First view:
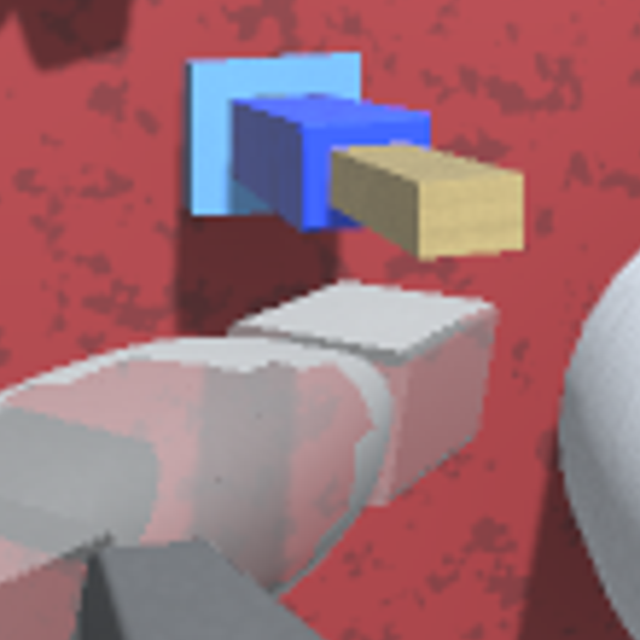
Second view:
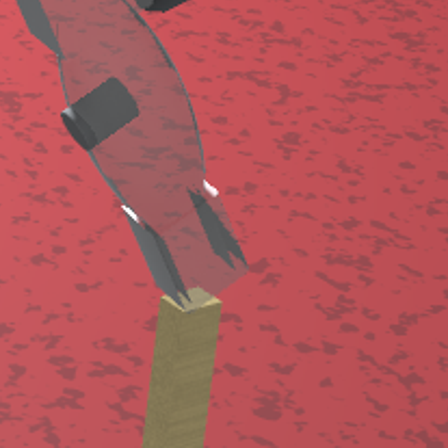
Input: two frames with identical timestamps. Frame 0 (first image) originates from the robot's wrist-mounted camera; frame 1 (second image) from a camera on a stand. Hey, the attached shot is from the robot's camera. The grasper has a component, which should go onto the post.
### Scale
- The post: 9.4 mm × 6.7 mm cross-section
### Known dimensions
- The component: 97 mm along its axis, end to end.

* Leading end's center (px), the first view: (407, 359)
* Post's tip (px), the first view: (471, 216)
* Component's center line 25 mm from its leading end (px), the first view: (280, 428)
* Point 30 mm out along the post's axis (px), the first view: (568, 255)
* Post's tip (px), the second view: (191, 299)
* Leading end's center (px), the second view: (202, 277)
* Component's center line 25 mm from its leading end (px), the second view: (162, 182)
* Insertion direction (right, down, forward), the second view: [-0.07, 0.95, 0.30]
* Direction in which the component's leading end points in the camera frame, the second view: [0.36, 0.76, 0.54]
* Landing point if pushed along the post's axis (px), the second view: (196, 330)
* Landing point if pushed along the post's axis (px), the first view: (383, 337)
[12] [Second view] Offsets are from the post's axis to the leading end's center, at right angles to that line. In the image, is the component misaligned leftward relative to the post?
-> No
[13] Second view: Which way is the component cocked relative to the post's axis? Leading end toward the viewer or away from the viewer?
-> Away
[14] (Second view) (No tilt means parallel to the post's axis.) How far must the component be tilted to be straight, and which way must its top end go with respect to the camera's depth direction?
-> 23 degrees, top end away from the camera
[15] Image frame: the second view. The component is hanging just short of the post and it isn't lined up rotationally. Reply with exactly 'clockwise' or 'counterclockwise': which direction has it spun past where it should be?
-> clockwise
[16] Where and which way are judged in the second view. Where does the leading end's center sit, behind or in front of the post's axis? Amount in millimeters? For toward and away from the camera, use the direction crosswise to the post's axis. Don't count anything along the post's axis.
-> 13 mm in front
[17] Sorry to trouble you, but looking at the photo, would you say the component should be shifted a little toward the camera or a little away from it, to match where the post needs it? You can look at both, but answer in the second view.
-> away
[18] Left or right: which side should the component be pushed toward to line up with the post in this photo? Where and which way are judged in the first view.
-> right
